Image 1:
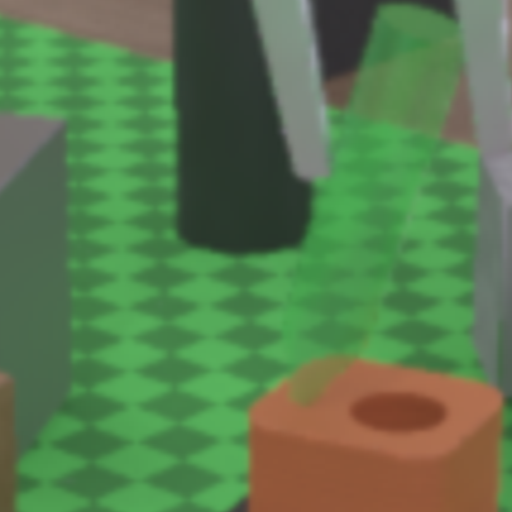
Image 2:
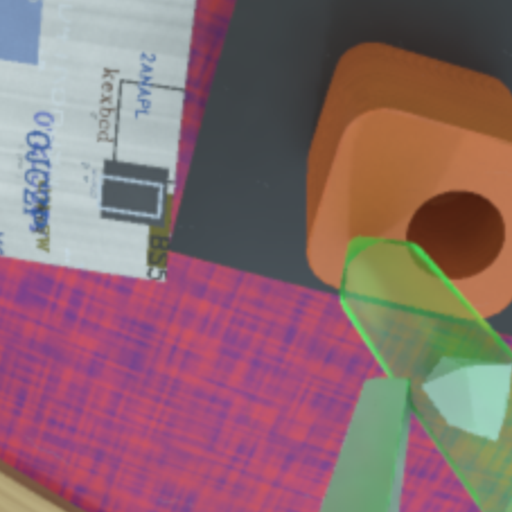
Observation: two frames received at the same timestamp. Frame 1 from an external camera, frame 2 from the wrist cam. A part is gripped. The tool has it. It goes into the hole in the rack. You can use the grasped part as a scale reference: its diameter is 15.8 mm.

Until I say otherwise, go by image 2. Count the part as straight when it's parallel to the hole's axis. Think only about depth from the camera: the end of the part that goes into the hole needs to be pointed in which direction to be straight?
Away from the camera

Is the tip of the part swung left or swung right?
It's swung left.

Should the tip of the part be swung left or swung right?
It should be swung right.

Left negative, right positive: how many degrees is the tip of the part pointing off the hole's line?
-15.8°

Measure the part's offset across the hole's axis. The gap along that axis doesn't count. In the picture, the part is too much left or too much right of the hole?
Too much left

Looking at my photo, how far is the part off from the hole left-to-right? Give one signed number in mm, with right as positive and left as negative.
-16.9 mm

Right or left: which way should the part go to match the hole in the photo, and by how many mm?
Right, 16.9 mm
